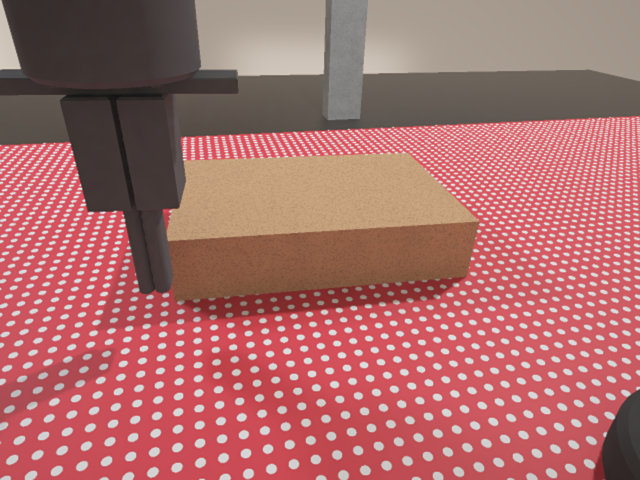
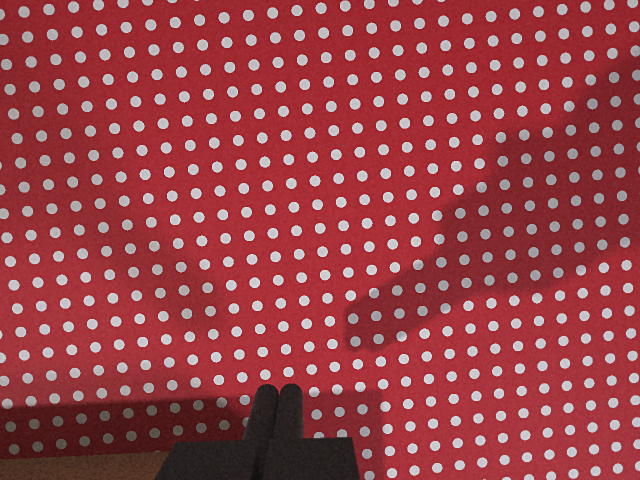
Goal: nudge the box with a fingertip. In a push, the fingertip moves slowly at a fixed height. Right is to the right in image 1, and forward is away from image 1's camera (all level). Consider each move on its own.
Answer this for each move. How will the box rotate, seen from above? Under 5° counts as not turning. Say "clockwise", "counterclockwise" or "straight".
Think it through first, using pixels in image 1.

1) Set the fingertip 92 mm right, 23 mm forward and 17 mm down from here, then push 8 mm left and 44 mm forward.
Center of mass: [312, 213]
Path: [338, 289] to [323, 248]
Looking along the push, its line passes 1 mm right of the center of mass.
That leaves almost no lever to turn it.
Answer: straight

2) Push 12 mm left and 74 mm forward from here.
Center of mass: [312, 213]
Path: [157, 284] to [174, 216]
Looking along the push, its line passes 92 mm left of the center of mass.
Pushing on the left turns it clockwise.
Answer: clockwise
